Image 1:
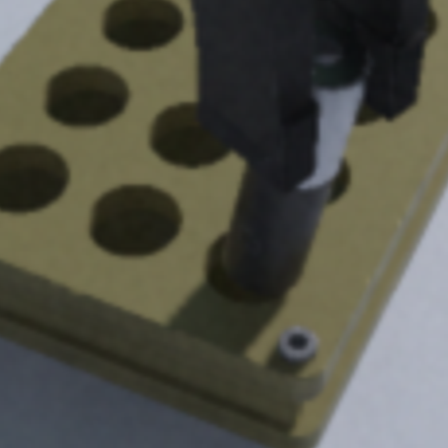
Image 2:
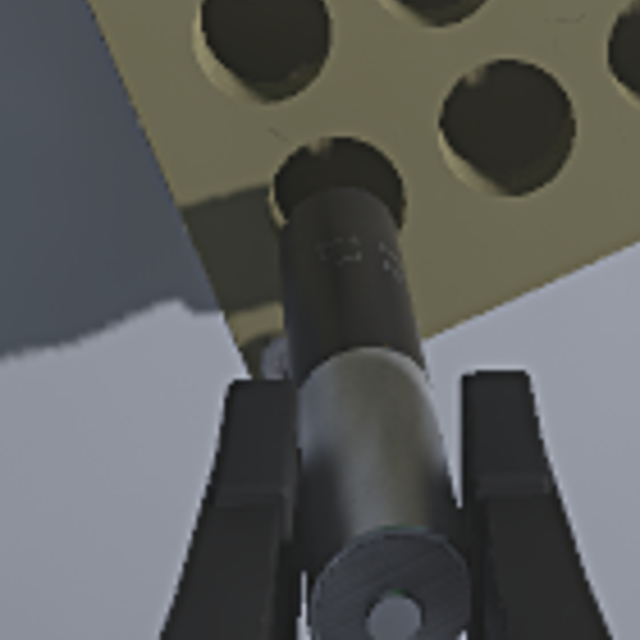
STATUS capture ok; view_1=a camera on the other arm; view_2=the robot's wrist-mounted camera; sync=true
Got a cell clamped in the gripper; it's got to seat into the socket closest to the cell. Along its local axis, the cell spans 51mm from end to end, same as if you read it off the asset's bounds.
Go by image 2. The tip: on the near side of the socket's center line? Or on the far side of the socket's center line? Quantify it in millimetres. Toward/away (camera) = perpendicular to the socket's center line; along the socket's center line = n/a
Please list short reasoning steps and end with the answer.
Image 2: tip at (337, 241), socket at (336, 205)
Image 1: tip at (262, 261), socket at (251, 264)
Let g be the gap along the axis, d the offset away from image 2's camera, and s the offset to the right in image 2
s ≈ 0.3 mm
In image 2 it looks 3.9 mm out along the axis: 0.43 g + 0.9 d = 3.9
In image 1 it looks 0.5 mm out along the axis: 0.62 g - 0.61 d + 0.5 s = 0.5
Solving: g = 3.3 mm, d = 2.8 mm
Answer: far side, 2.8 mm

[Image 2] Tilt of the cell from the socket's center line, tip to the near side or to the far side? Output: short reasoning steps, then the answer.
Tip at (337, 241)
50 mm back along its center line: (392, 607)
If it were straight, that would be at (324, 544)
The difference has a component of 67.5 px to the far side
At about 12.2 px/mm, that's 67.5 / 12.2 = 5.5 mm
Its back end leans asin(5.5 / 50) = 6° that way, so its tip points to the near side
Answer: near side

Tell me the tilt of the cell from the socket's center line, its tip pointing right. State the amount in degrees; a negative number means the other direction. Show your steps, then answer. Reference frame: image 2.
Tip at (337, 241)
50 mm back along its center line: (392, 607)
If it were straight, that would be at (324, 544)
The difference has a component of 71.0 px right
At about 12.04 px/mm, that's 71.0 / 12.04 = 5.9 mm
Its back end leans asin(5.9 / 50) = 7° that way, so its tip points left
Answer: -7
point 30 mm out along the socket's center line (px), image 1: (253, 145)
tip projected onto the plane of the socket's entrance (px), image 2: (338, 228)
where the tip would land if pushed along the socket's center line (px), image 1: (262, 273)

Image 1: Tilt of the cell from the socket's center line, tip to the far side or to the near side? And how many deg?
far side, 1°
